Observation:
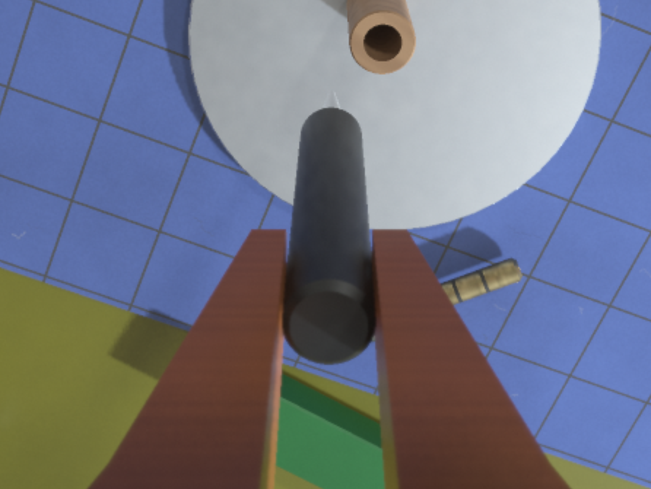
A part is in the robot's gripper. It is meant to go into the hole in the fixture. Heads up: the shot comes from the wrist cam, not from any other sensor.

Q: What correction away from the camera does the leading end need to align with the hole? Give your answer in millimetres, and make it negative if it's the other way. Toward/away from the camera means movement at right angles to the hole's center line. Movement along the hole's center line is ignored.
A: -9.7
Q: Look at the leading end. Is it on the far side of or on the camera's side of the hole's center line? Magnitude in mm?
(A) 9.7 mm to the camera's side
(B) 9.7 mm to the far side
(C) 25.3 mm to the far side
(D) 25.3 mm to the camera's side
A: B
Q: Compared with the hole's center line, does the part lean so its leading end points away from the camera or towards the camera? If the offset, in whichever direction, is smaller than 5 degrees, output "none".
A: none
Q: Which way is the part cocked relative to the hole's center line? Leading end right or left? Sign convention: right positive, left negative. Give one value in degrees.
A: 0.0
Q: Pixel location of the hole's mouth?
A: (382,43)
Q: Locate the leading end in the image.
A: (331,93)
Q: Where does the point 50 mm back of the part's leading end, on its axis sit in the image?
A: (330,179)
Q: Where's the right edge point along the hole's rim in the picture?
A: (402,41)
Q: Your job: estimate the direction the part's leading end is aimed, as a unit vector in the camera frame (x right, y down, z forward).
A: [0.01, -0.28, 0.96]
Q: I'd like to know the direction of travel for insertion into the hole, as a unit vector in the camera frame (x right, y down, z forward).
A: [0.00, -0.34, 0.94]
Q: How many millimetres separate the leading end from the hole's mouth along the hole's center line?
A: 1.1 mm
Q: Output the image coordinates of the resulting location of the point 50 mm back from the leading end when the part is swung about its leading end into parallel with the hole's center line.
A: (332,197)
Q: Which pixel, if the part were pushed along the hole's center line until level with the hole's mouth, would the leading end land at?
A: (331,91)
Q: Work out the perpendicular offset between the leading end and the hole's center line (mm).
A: 14.9 mm
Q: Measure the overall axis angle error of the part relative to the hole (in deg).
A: 3.5 degrees
